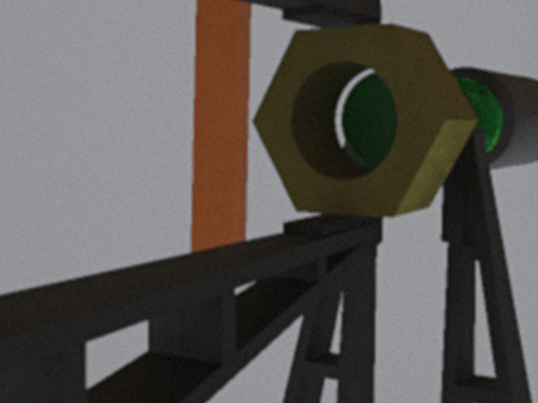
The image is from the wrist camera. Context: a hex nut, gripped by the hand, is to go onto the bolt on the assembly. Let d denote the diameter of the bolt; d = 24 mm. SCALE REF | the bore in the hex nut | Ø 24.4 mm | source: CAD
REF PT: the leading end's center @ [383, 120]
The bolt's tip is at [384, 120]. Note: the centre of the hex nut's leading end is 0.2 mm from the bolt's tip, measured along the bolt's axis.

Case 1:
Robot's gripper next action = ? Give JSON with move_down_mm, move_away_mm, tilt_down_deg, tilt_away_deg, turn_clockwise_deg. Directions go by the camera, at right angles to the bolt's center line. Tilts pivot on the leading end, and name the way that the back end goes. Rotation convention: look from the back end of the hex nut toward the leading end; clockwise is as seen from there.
{"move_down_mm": -0.1, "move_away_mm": -0.2, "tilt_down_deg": 0, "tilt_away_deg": 0, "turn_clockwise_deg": 0}
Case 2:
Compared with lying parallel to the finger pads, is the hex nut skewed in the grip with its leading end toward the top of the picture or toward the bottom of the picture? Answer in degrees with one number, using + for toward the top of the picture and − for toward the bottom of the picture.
0.0
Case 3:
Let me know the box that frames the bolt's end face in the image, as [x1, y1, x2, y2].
[342, 72, 429, 167]
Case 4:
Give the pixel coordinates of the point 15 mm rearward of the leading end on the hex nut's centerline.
[354, 120]
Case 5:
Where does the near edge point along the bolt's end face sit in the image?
[429, 120]
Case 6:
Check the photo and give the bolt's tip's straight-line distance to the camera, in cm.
18.0 cm
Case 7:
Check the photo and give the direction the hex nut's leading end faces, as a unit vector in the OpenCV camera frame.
[0.47, -0.01, 0.88]
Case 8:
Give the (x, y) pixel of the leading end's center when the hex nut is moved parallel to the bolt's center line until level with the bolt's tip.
[383, 120]
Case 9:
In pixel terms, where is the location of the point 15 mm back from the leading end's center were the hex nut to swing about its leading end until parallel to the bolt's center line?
[353, 120]
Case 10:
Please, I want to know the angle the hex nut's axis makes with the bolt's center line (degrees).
0.3°
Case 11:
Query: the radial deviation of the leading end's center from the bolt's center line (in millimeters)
0.2 mm
